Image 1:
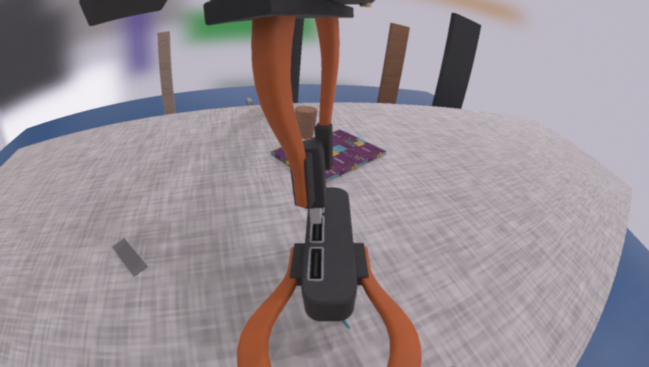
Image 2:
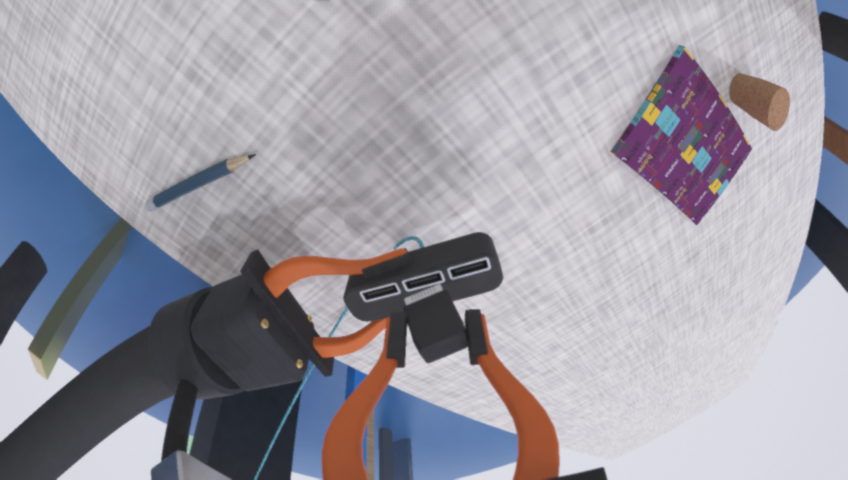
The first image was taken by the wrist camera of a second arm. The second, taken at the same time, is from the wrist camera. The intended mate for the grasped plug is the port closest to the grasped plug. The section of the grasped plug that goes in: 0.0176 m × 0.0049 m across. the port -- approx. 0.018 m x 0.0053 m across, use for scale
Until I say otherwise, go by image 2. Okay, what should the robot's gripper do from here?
Tilt the grasped plug's back end 12.3 deg to the left and 7.1 deg away from the viewer, pivoting on its tip. Then slide it straight in.

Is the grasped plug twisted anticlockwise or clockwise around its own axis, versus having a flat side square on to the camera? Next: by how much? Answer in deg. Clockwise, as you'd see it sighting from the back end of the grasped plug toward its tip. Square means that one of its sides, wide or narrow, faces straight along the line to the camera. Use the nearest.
anticlockwise, 1.6 deg

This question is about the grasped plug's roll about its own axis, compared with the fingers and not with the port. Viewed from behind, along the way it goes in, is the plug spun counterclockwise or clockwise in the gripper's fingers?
counterclockwise

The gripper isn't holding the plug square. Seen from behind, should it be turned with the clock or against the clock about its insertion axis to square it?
It should be turned with the clock.
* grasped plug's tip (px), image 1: (316, 215)
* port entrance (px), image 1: (317, 228)
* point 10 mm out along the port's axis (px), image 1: (316, 214)
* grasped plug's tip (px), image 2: (423, 294)
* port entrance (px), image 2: (423, 281)
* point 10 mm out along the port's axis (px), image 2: (423, 295)
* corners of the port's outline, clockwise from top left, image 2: (403, 281), (439, 272), (443, 280), (407, 289)
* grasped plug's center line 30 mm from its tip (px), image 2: (440, 337)
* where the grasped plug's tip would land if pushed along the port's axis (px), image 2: (423, 281)
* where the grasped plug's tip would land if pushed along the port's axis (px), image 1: (317, 228)

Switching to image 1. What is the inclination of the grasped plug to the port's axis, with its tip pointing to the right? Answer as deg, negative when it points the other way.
1.7
